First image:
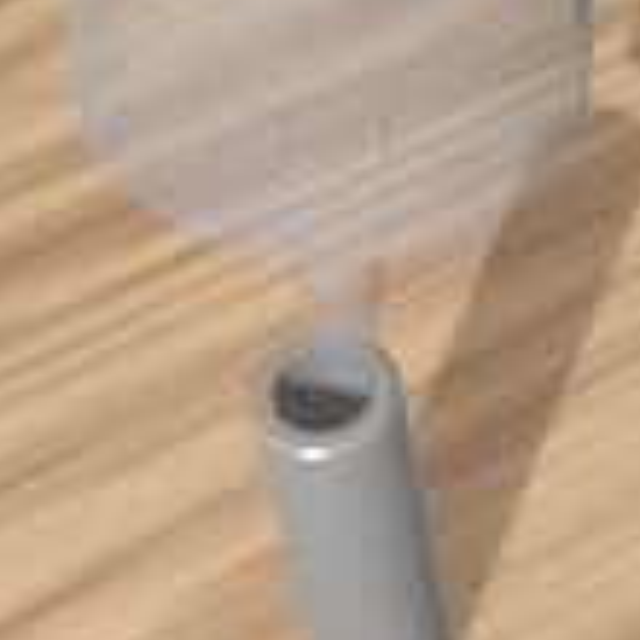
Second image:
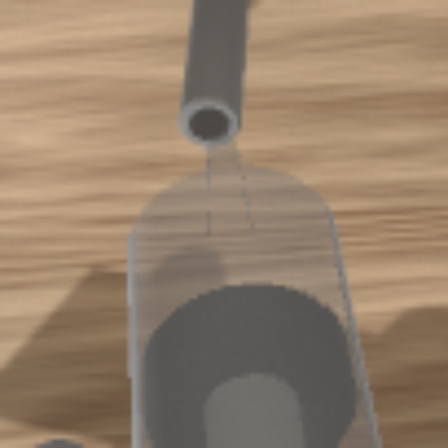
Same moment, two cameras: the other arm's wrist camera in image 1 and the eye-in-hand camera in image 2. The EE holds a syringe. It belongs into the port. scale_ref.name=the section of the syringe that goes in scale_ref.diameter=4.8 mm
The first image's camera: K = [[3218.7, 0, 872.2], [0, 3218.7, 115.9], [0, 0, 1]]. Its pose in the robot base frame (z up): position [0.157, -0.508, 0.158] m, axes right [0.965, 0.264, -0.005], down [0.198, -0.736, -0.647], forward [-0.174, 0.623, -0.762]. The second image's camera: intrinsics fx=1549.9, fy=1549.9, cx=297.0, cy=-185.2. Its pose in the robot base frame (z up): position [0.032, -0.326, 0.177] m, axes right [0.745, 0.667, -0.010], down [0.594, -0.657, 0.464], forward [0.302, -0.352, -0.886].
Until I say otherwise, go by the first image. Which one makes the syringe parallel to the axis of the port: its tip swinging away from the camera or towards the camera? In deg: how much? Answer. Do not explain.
2.0 degrees away

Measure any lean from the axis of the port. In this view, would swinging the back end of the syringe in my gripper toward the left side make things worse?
No

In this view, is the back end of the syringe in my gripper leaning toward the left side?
No
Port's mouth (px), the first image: (322, 390)
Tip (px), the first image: (340, 318)
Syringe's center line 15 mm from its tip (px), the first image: (336, 106)
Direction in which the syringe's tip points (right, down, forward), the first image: [-0.10, 0.69, 0.71]
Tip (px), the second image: (221, 147)
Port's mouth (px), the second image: (209, 124)
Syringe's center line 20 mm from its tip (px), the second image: (234, 265)
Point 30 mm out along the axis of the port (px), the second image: (192, 306)
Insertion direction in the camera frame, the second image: [0.01, -0.46, 0.89]
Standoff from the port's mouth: 5 mm
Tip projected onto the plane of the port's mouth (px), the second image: (223, 122)
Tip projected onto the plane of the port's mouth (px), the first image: (352, 374)
